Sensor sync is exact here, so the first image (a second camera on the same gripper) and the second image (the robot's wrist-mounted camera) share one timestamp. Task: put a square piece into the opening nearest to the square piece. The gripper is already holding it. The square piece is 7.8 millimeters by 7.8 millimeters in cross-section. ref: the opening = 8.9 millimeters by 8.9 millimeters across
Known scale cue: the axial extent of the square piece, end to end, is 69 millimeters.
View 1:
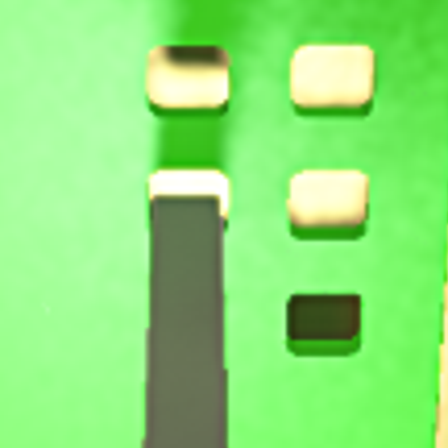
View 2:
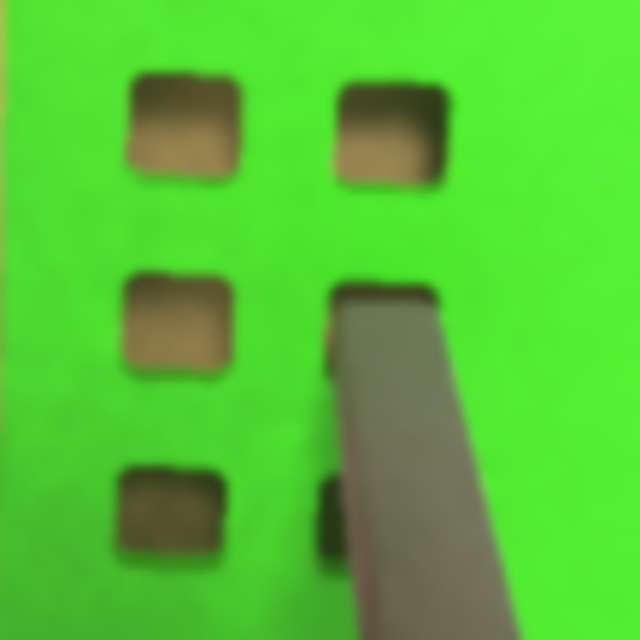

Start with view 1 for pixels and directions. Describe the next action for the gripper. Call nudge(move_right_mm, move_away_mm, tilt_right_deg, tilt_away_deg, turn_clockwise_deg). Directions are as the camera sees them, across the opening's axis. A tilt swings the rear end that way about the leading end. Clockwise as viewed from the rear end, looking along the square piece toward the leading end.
nudge(0.1, 0.0, 0, 0, 0)
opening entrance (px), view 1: (187, 207)
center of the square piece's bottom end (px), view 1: (186, 223)
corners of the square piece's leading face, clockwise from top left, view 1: (150, 192), (222, 193), (221, 253), (151, 253)
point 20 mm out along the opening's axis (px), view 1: (187, 315)
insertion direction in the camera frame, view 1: [-0.02, -0.38, 0.92]
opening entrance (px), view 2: (382, 335)
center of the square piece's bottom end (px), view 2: (386, 352)
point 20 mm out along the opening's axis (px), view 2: (400, 444)
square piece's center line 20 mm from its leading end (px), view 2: (406, 464)
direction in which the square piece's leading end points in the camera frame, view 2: [0.02, -0.17, 0.98]
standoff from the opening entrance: 3.3 mm
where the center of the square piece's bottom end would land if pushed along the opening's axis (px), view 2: (383, 336)
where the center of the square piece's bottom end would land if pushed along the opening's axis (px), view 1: (186, 207)

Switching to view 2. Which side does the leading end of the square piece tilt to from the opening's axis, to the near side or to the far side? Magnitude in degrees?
0°
